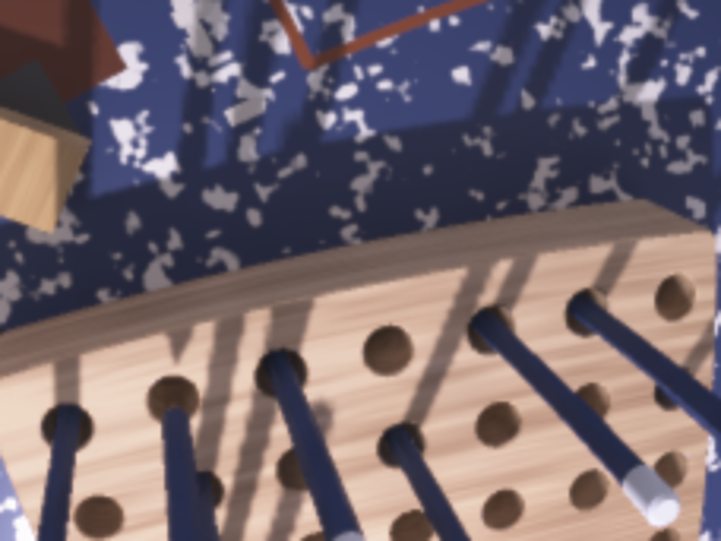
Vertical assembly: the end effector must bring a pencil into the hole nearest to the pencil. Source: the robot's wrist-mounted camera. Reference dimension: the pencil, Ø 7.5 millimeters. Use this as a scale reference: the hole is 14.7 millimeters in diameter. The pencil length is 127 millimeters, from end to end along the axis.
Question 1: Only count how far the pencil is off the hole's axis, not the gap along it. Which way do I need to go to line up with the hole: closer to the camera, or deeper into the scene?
Deeper into the scene.

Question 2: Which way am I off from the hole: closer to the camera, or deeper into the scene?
Closer to the camera.
